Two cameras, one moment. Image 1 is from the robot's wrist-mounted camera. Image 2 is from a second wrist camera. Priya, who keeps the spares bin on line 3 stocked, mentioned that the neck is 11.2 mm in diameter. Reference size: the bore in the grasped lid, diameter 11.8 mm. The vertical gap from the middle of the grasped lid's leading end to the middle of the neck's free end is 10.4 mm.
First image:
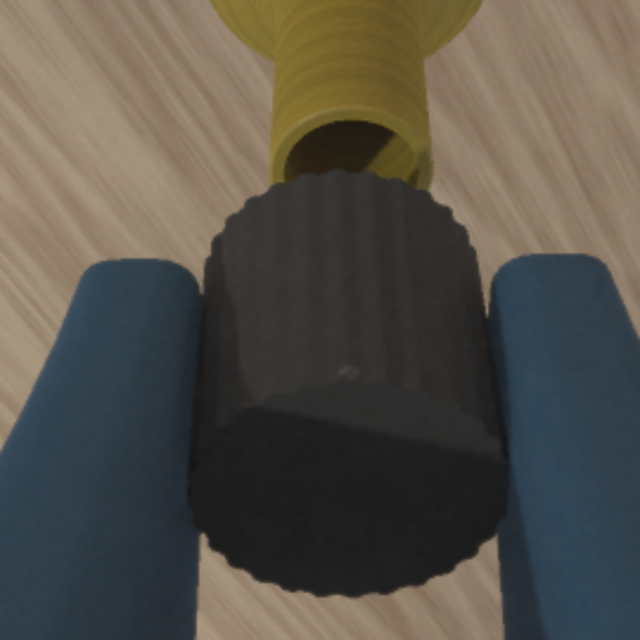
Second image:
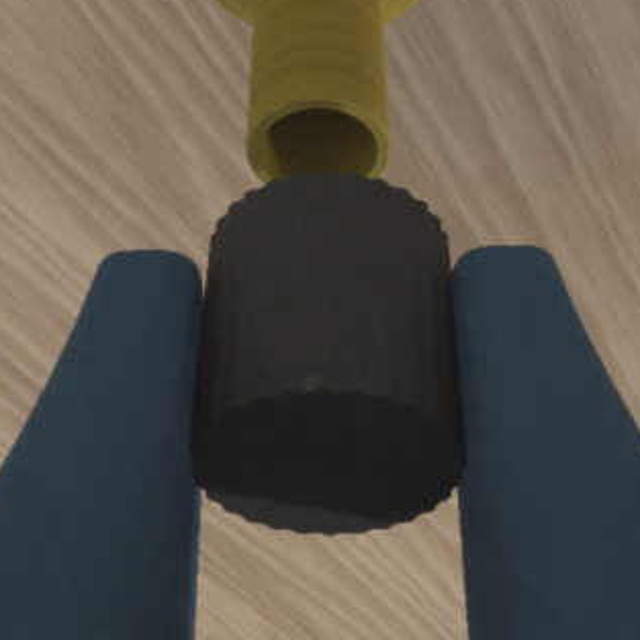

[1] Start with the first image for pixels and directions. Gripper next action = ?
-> Shift the grasped lid 0.001 m to the right. Then guide it straight on.
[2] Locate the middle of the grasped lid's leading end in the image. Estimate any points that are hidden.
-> (341, 279)
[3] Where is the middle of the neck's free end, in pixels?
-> (351, 174)
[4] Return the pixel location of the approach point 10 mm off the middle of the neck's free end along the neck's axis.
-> (353, 274)
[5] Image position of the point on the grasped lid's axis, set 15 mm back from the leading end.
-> (349, 466)
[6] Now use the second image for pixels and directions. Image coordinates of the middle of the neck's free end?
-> (318, 152)
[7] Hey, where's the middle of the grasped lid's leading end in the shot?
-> (329, 254)
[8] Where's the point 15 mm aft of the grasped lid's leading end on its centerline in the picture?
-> (327, 439)
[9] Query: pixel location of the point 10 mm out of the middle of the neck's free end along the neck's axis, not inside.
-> (319, 249)
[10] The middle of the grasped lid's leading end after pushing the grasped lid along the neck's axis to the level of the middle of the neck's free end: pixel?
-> (327, 152)
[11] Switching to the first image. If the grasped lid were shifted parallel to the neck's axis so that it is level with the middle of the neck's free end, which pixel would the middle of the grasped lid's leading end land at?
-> (340, 174)
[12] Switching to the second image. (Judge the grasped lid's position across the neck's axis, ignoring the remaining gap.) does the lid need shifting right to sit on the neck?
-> no
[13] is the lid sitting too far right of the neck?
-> yes
